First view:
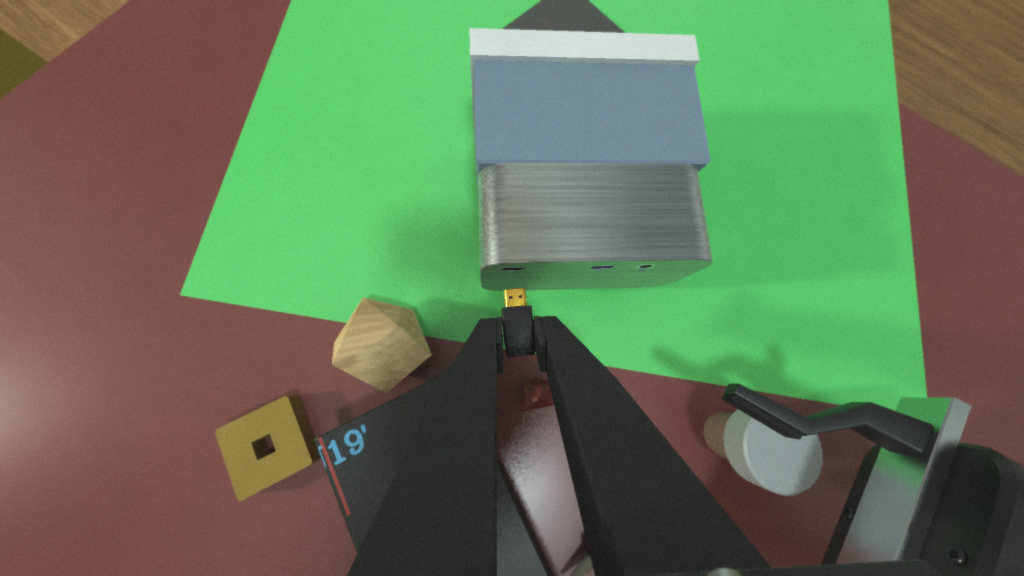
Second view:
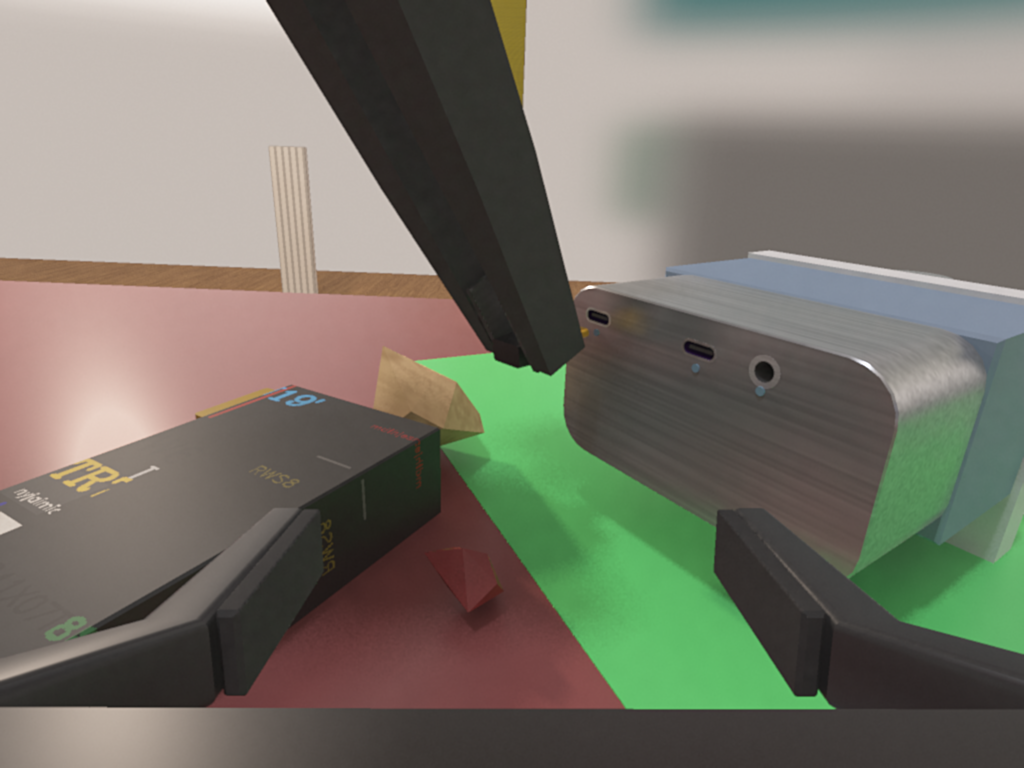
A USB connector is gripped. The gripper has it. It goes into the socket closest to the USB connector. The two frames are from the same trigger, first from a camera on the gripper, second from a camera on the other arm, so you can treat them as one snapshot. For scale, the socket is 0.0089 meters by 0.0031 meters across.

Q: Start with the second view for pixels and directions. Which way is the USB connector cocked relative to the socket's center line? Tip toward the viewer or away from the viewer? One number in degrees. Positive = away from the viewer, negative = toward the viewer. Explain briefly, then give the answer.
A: Tip at (578, 330)
20 mm back along its center line: (521, 348)
If it were straight, that would be at (518, 340)
The difference has a component of 1.3 px toward the viewer
At about 2.24 px/mm, that's 1.3 / 2.24 = 0.6 mm
Its back end leans asin(0.6 / 20) = 2° that way, so its tip points away from the viewer
Answer: +2
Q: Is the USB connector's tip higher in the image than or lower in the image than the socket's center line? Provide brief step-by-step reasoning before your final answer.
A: Tip at (578, 330), socket at (598, 317)
Gap along the axis ≈ 7.1 mm
Pushed straight in, it lands at (598, 326)
Its miss has a component of 9.5 px toward the bottom of the picture
Scale that way ≈ 3.62 px/mm
Offset = 9.5 / 3.62 = 2.6 mm
Answer: Lower
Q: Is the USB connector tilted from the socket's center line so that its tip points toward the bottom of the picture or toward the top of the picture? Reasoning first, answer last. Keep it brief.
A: Tip at (578, 330)
20 mm back along its center line: (521, 348)
If it were straight, that would be at (518, 340)
The difference has a component of 8.4 px toward the bottom of the picture
At about 3.96 px/mm, that's 8.4 / 3.96 = 2.1 mm
Its back end leans asin(2.1 / 20) = 6° that way, so its tip points toward the top of the picture
Answer: Up
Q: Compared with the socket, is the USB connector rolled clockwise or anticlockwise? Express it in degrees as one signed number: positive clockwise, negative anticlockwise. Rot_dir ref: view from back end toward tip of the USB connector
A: -3
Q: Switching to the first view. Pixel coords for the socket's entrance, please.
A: (513, 268)
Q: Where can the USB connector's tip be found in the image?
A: (514, 288)
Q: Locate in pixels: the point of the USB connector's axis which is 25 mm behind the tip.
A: (520, 355)
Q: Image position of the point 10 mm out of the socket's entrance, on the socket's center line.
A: (514, 294)
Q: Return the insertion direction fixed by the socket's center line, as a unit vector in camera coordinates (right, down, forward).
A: [-0.04, -0.97, 0.22]
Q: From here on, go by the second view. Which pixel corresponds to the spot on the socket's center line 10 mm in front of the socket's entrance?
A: (570, 321)
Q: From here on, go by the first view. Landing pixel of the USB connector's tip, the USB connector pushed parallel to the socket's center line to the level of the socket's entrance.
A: (513, 270)
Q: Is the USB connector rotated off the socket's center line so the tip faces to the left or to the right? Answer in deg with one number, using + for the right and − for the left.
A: -3
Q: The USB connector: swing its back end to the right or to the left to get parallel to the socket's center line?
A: Left
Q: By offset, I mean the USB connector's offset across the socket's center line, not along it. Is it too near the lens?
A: No
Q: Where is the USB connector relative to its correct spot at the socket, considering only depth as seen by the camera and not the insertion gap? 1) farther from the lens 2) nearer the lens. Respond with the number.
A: 1
